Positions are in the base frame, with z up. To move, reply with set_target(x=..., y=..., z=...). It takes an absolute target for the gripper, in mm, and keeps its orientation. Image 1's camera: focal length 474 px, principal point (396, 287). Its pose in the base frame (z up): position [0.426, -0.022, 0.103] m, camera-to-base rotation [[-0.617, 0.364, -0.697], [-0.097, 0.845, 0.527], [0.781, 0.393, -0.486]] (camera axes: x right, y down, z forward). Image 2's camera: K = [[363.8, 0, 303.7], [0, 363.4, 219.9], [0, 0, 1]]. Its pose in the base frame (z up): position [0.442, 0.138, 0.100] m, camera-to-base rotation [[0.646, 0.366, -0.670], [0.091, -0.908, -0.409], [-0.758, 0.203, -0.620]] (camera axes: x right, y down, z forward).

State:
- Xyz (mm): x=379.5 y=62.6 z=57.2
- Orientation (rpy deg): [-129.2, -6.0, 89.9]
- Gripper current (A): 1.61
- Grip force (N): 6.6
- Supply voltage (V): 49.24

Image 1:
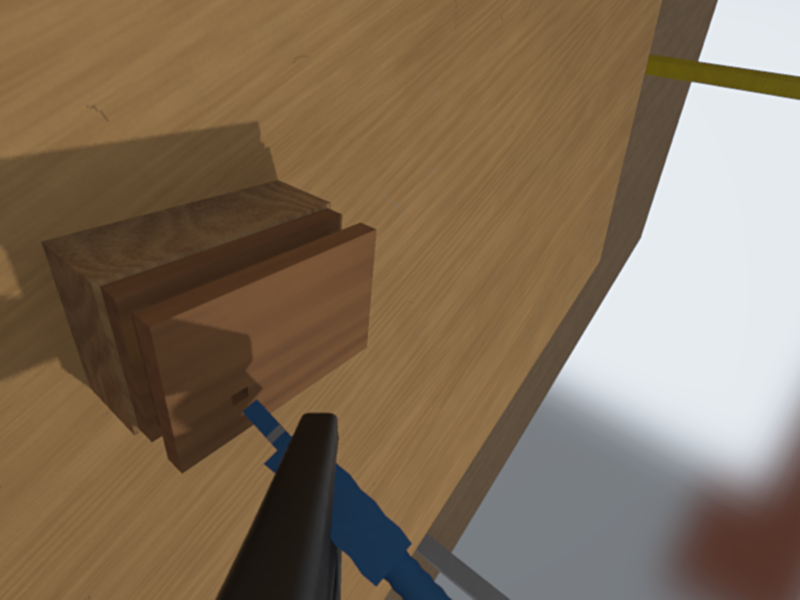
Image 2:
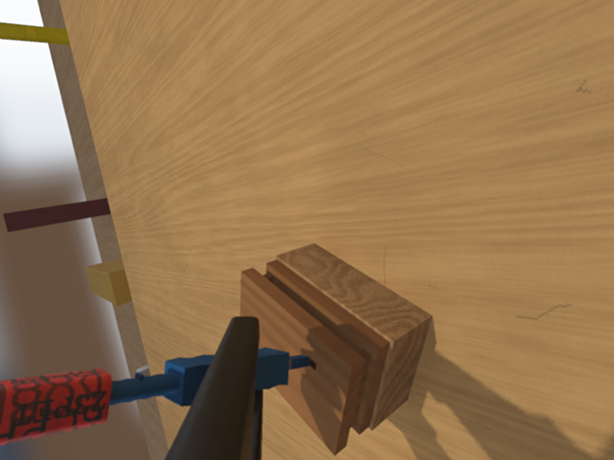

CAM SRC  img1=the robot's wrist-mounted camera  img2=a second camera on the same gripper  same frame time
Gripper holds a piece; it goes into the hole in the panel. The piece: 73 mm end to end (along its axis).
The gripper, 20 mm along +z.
set_target(x=379.5, y=62.6, z=77.2)
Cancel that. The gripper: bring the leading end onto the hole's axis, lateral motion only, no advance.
set_target(x=380.3, y=60.7, z=57.2)
